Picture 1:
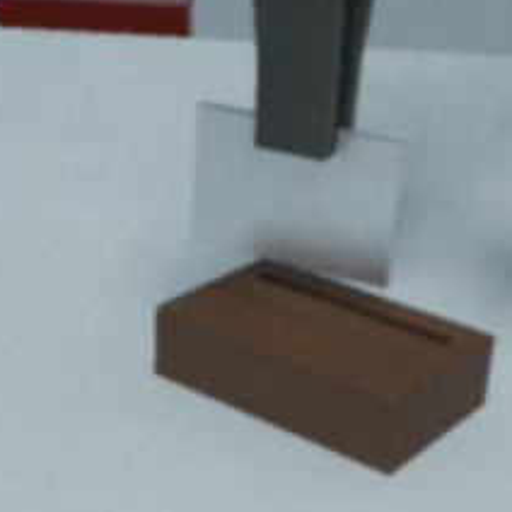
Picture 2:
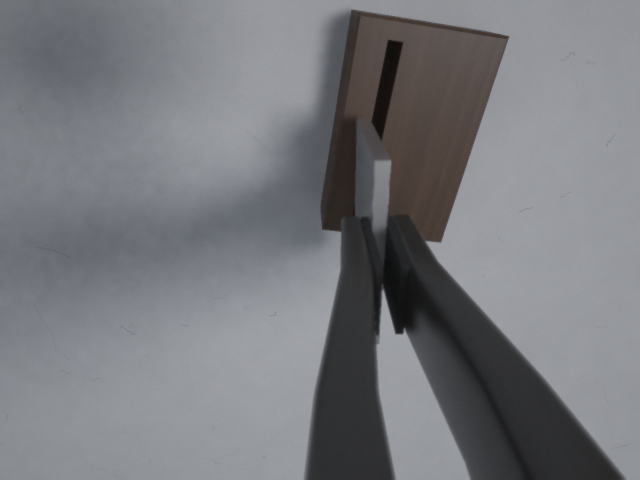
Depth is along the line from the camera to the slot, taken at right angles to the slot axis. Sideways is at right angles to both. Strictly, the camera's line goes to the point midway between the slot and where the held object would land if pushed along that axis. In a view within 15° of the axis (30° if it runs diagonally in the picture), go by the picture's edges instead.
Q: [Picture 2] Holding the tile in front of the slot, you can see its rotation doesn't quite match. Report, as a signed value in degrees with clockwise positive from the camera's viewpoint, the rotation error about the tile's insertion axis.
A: -9 degrees
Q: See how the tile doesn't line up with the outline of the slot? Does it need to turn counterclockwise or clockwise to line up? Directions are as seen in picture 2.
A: clockwise
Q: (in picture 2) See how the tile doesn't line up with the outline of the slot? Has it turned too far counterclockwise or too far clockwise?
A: counterclockwise
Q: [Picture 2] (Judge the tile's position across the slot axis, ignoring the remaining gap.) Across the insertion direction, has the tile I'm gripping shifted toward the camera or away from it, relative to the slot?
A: It has shifted away from the camera.
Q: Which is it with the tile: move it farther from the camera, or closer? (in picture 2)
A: Move it closer to the camera, 19.5 mm.
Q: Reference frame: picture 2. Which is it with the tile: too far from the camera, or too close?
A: Too far from the camera, 19.5 mm.
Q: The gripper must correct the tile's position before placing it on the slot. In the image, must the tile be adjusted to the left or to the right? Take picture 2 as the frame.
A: To the right
